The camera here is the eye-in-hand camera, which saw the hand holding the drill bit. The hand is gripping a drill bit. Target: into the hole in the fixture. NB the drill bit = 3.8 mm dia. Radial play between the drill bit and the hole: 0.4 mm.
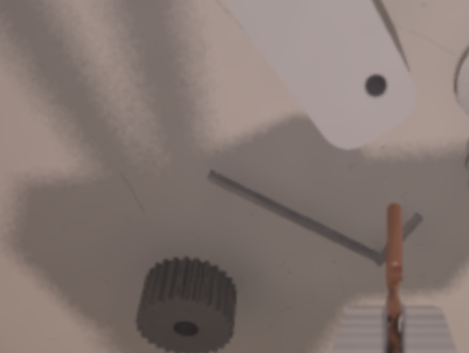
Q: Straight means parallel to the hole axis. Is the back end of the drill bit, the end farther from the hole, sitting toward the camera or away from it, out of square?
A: Toward the camera
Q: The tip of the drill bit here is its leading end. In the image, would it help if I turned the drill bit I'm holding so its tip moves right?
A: No
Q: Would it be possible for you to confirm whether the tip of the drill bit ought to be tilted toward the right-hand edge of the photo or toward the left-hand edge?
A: It ought to be tilted toward the left-hand edge.
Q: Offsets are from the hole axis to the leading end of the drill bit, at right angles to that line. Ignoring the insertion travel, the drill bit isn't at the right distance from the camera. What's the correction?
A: Bring it closer to the camera.
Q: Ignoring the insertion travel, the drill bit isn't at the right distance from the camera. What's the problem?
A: It's too far from the camera.
